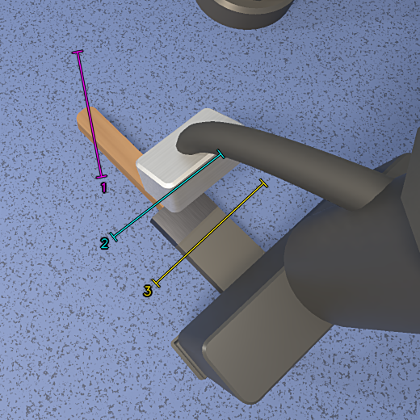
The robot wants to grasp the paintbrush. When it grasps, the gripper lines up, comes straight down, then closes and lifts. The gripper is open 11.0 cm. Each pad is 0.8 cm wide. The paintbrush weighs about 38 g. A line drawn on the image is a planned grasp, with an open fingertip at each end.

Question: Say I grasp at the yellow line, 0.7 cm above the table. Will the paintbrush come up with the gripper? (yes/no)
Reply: yes
